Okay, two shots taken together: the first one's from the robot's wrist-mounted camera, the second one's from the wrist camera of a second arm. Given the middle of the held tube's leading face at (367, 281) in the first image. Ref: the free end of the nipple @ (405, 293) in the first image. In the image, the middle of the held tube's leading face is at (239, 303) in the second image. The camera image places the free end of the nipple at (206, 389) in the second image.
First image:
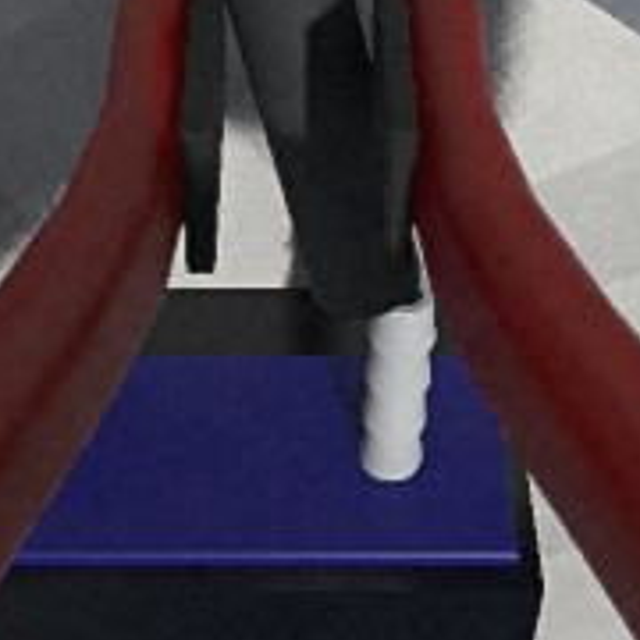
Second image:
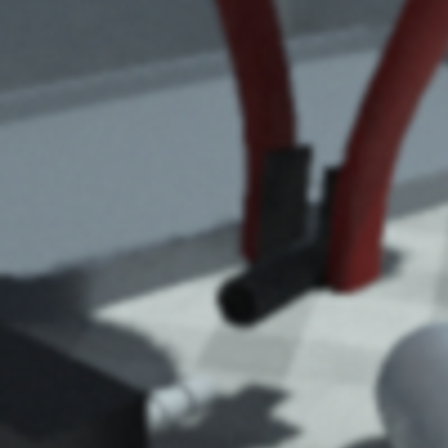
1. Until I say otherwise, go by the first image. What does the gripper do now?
Swing the held tube's tail end 14.4° to the right and 2.9° nearer to the camera, pivoting on its leading end. Move the held tube 3.5 mm to the right and 10.6 mm further from the camera. Then slide it straight on.
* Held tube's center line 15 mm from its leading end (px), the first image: (330, 147)
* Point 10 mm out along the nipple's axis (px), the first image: (413, 218)
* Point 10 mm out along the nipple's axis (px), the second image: (247, 370)
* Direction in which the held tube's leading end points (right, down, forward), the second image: [-0.51, 0.35, -0.79]
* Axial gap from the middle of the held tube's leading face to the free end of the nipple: 12.6 mm
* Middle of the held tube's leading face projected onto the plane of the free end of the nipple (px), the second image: (186, 325)
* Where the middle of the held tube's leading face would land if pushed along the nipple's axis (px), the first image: (360, 377)

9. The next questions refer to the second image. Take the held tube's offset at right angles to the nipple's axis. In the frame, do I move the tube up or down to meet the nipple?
down

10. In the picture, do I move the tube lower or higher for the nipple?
Move it lower in the picture.

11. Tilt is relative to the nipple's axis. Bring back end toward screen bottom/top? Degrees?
Toward screen bottom, 4.3°

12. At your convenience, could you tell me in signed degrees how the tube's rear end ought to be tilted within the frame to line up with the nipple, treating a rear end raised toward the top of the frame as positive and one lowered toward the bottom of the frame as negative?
-4.3°
